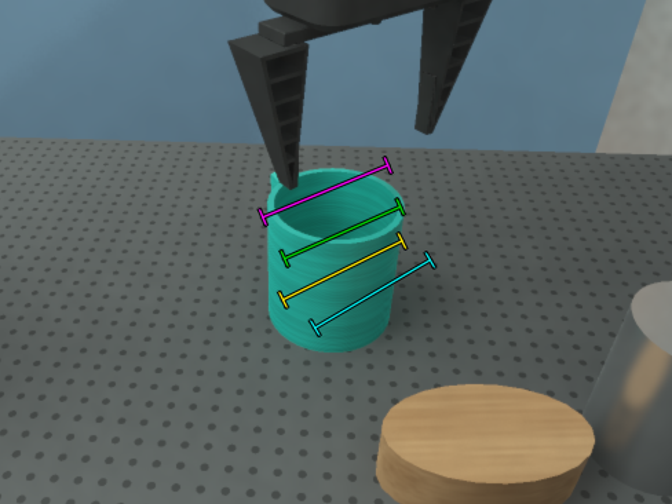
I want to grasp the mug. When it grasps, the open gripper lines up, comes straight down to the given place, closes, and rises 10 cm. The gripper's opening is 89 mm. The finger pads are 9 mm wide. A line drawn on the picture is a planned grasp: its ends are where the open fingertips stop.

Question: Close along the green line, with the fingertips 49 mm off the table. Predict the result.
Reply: A finger hits the mug on the way in.
